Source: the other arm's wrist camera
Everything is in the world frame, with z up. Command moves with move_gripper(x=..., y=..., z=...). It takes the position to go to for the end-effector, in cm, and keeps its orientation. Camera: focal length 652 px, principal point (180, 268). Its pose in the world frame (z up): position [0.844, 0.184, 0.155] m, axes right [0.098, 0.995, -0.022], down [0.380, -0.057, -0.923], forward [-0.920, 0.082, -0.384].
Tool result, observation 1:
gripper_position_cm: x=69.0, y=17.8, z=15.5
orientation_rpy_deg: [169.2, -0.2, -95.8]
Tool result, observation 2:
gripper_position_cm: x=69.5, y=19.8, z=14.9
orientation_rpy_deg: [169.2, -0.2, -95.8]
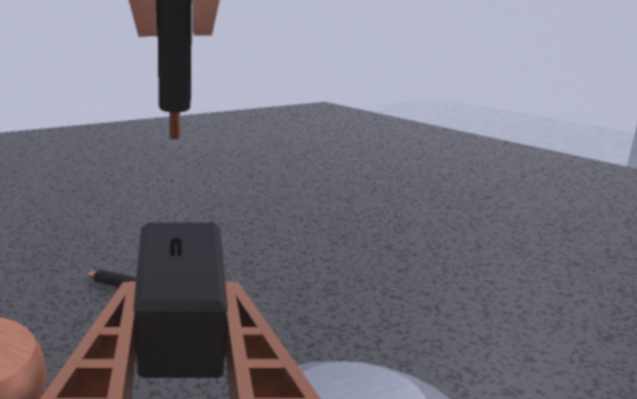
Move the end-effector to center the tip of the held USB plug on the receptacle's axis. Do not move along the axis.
move_gripper(x=70.1, y=19.8, z=14.8)
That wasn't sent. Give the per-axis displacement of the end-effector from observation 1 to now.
x=0.5, y=2.0, z=-0.6
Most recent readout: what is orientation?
[169.2, -0.2, -95.8]
